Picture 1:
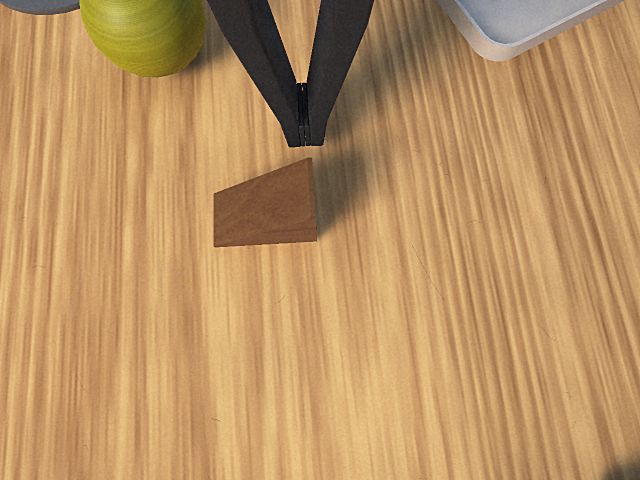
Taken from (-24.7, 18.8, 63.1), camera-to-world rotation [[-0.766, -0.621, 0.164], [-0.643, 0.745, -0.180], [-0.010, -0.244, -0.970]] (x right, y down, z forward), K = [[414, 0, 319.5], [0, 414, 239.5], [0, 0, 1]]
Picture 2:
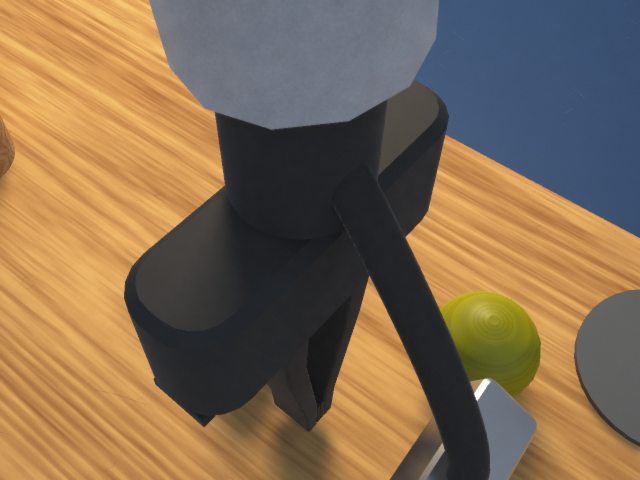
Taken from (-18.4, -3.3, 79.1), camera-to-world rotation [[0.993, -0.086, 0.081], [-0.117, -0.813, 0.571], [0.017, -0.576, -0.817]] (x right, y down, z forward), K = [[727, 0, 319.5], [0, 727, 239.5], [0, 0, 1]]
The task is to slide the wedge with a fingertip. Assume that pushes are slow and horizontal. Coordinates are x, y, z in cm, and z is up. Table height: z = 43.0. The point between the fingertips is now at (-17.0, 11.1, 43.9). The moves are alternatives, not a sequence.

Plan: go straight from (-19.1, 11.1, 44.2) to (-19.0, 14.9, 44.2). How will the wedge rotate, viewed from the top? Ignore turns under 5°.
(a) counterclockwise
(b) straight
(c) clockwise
c

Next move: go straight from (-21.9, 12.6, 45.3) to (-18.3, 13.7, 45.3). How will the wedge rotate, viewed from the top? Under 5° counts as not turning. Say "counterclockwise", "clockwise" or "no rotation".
counterclockwise

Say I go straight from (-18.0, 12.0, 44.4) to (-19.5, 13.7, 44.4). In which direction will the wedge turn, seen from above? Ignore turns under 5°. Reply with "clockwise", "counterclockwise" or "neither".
clockwise
